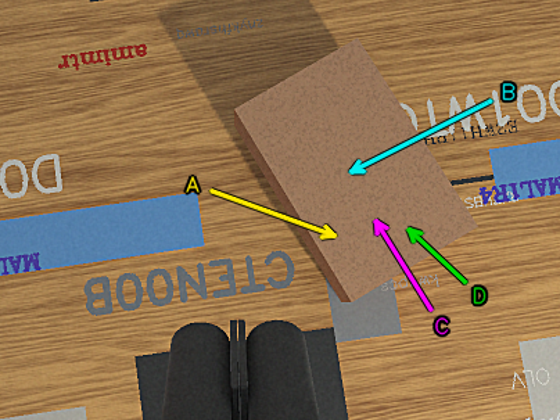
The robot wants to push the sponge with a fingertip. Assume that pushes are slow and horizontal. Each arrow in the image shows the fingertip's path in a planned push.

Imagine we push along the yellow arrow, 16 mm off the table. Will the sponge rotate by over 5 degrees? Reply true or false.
true
